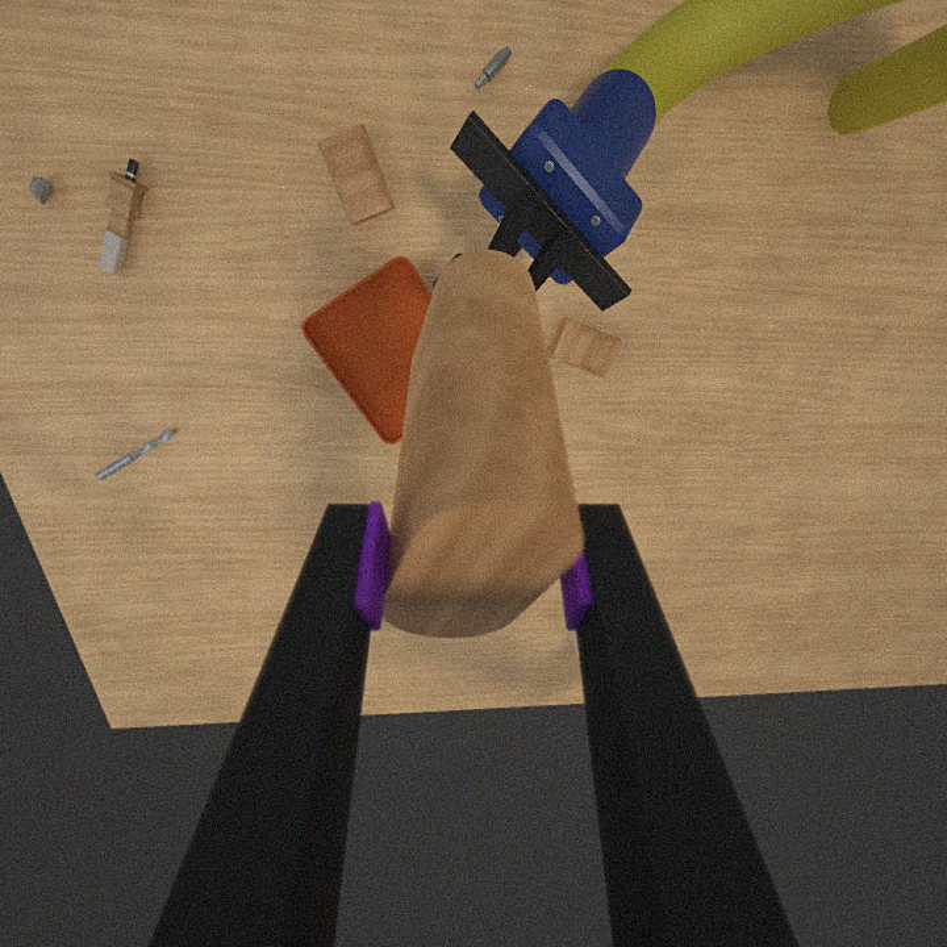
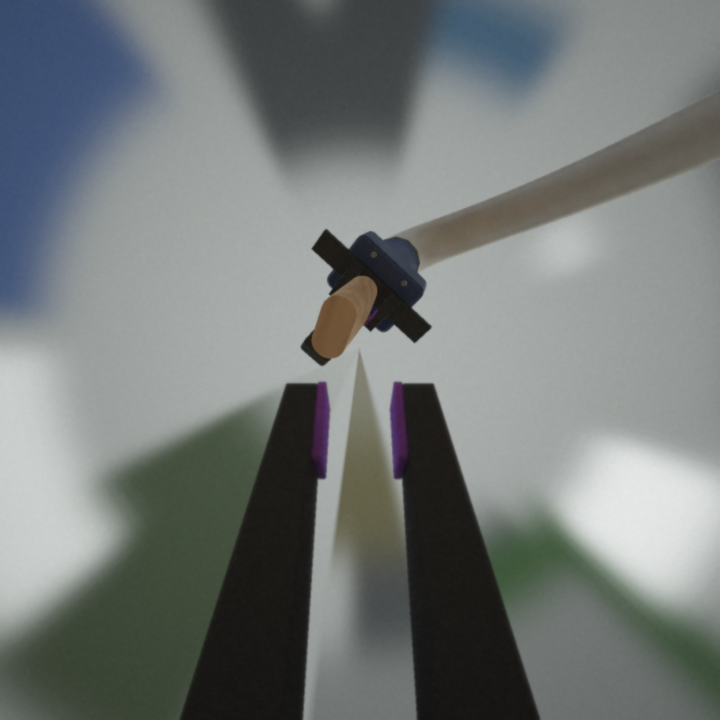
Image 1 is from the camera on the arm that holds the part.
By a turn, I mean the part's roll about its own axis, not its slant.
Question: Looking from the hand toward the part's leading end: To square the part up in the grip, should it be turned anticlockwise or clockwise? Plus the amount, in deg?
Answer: 20° anticlockwise
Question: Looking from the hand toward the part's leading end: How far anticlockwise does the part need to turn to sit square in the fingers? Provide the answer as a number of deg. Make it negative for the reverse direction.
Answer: +20
